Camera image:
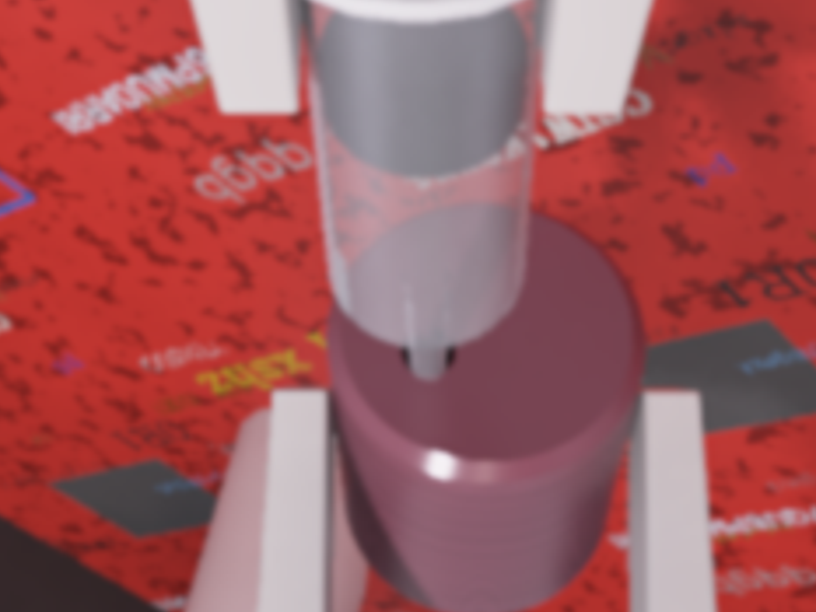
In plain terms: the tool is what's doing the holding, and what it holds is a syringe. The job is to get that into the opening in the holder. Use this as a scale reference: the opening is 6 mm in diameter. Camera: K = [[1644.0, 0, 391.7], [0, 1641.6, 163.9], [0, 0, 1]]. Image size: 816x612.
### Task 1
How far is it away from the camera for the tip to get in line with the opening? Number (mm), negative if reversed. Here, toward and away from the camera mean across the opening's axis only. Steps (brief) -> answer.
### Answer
Tip at (428, 365), opening at (428, 351)
Gap along the axis ≈ 0.4 mm
Pushed straight in, it lands at (428, 366)
Its miss has a component of 15.2 px closer to the camera
Scale that way ≈ 8.19 px/mm
Offset = 15.2 / 8.19 = 1.9 mm
Answer: 1.9
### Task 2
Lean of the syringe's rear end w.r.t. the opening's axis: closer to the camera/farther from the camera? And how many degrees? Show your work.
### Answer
Tip at (428, 365)
50 mm back along its center line: (423, 83)
If it were straight, that would be at (429, 84)
The difference has a component of 0.3 px farther from the camera
At about 9.56 px/mm, that's 0.3 / 9.56 = 0.0 mm
Its rear end leans asin(0.0 / 50) = 0° that way
Answer: 0°
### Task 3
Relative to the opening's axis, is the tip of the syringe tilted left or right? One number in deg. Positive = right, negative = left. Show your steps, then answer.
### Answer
Tip at (428, 365)
50 mm back along its center line: (423, 83)
If it were straight, that would be at (429, 84)
The difference has a component of 5.5 px left
At about 12.04 px/mm, that's 5.5 / 12.04 = 0.5 mm
Its rear end leans asin(0.5 / 50) = 1° that way, so its tip points right
Answer: 1
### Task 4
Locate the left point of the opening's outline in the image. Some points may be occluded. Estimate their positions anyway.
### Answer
(401, 351)
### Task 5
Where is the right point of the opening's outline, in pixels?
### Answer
(455, 351)
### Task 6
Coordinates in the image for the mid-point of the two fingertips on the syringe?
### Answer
(421, 24)
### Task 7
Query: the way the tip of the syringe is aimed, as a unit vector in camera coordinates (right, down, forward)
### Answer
[0.03, 0.57, 0.82]
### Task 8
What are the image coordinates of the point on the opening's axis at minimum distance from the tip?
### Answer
(428, 349)
